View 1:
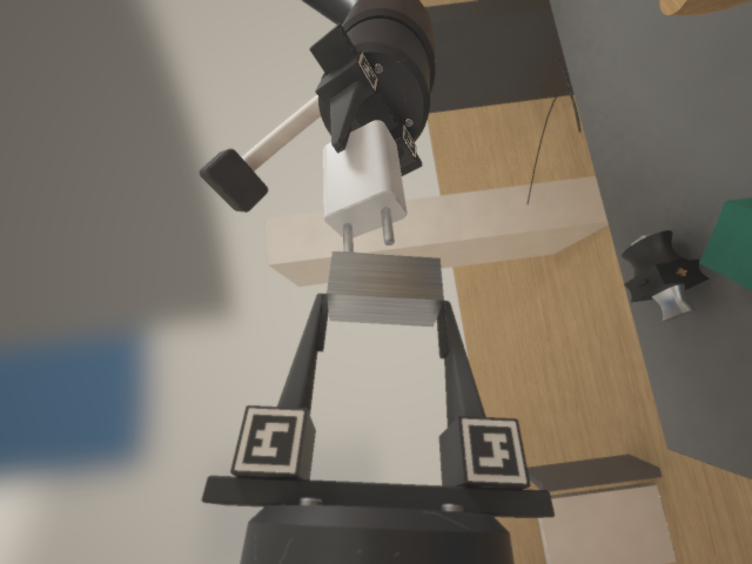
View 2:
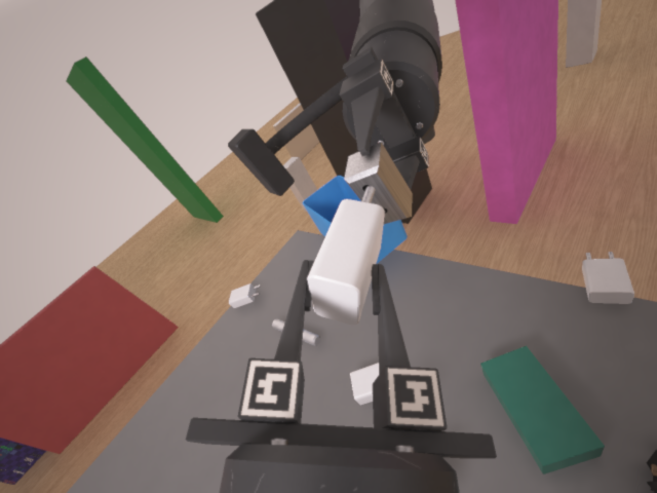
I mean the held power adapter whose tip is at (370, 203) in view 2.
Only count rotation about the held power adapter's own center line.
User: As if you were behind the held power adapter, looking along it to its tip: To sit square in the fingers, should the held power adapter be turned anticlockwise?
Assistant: No

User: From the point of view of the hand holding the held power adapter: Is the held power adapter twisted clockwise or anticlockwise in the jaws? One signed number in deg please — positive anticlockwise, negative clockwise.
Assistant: +6
